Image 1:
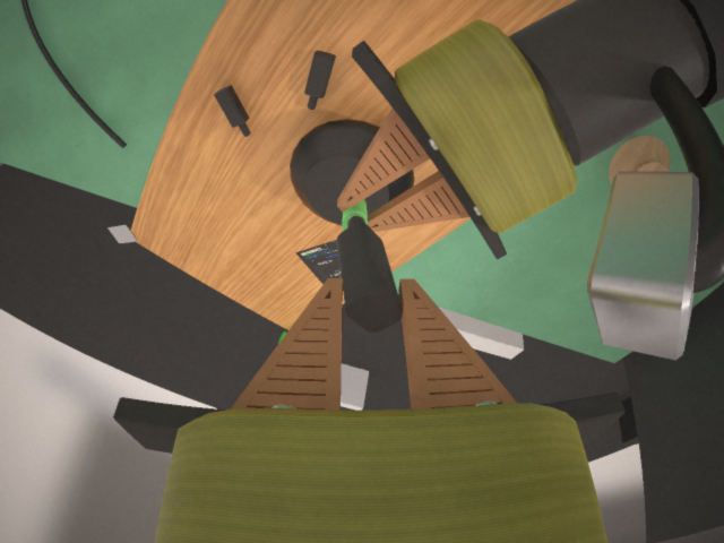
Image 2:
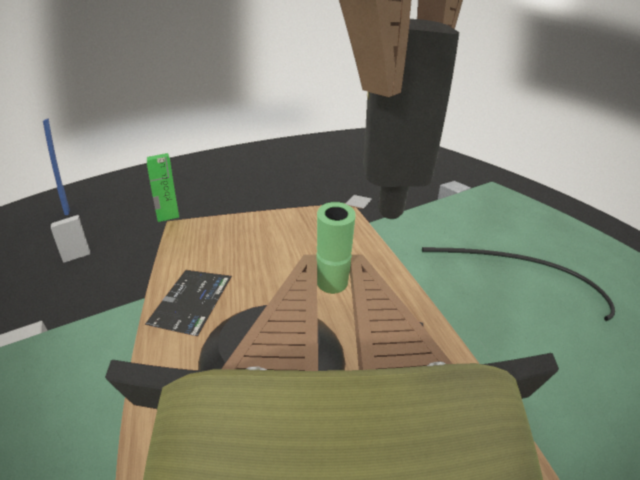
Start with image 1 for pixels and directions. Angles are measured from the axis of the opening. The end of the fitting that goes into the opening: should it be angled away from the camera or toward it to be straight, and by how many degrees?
Toward the camera, 1.8°

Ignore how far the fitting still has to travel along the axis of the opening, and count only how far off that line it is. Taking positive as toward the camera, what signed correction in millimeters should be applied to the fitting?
-16 mm

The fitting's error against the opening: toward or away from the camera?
Toward

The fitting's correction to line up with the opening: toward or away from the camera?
Away

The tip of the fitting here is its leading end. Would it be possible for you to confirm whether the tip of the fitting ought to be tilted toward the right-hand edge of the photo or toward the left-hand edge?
It ought to be tilted toward the right-hand edge.
